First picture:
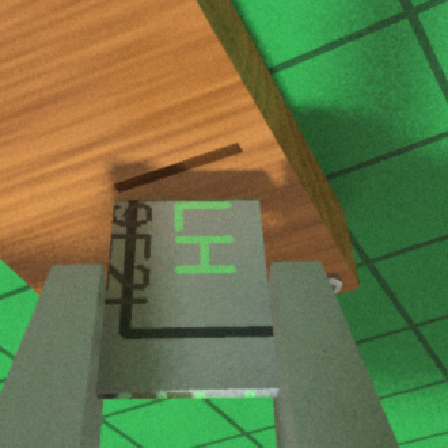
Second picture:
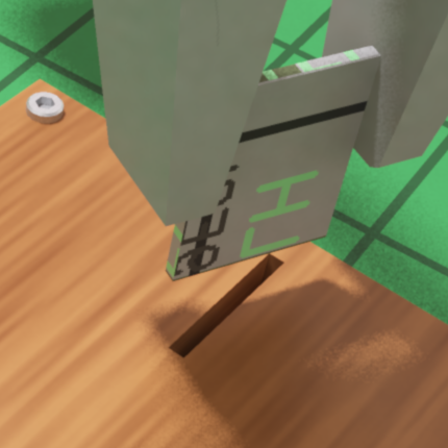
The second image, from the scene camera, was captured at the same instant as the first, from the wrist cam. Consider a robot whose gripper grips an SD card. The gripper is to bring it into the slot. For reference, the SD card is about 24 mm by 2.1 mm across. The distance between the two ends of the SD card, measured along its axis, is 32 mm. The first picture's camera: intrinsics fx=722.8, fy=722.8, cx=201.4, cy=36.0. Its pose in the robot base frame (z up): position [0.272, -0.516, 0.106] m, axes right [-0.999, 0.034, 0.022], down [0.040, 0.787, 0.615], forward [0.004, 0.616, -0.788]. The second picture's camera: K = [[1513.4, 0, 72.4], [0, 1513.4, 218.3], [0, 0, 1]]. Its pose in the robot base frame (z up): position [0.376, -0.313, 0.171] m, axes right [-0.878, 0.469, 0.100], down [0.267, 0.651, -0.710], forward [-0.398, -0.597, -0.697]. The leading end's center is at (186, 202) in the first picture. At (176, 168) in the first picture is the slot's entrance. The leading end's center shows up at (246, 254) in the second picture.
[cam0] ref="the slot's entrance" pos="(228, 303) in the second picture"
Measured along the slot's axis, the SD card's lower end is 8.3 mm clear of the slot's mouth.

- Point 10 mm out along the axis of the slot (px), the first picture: (176, 214)
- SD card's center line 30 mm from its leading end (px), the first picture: (187, 380)
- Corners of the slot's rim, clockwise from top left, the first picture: (112, 184), (237, 142), (243, 151), (119, 192)
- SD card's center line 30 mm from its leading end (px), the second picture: (291, 82)
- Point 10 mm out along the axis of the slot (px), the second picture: (241, 253)
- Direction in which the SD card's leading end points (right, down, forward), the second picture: [-0.10, 0.71, 0.70]
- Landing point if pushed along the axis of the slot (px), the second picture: (235, 296)
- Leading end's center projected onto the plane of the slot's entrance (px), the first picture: (186, 165)
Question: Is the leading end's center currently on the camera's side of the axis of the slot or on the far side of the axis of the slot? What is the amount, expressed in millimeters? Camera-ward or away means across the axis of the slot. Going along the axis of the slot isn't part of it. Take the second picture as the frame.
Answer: Far side, 1.8 mm
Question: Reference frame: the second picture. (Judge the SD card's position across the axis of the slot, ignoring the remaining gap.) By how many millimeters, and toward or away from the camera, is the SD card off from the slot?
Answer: 1.8 mm away from the camera.
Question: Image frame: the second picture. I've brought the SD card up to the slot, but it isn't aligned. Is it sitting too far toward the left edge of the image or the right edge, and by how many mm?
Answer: The right edge, 0.8 mm
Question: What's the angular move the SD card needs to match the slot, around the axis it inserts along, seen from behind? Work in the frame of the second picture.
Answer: 25 degrees counterclockwise
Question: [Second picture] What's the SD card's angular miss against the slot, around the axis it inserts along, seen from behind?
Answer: 25 degrees clockwise
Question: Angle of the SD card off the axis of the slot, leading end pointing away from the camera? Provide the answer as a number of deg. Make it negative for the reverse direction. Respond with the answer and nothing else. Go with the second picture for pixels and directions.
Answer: 0
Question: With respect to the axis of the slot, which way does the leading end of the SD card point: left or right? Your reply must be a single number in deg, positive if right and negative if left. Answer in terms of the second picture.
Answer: 0
